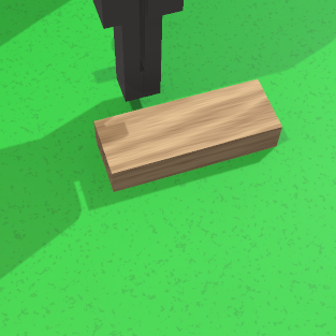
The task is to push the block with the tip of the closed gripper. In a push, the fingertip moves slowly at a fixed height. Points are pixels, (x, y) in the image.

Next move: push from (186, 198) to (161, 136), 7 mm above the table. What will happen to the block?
It slides, and turns clockwise by about 20° (seen from above).
